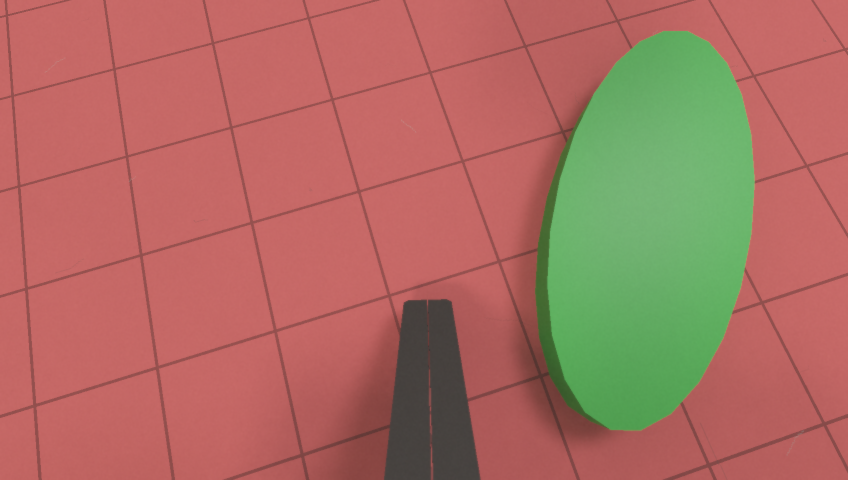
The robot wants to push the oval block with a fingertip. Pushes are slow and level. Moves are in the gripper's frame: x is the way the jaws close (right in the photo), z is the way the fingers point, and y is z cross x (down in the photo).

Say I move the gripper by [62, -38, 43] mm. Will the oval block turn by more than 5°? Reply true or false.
true

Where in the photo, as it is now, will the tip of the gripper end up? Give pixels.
[641, 98]

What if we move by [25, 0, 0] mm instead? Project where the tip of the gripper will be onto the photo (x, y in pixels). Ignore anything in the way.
[526, 304]
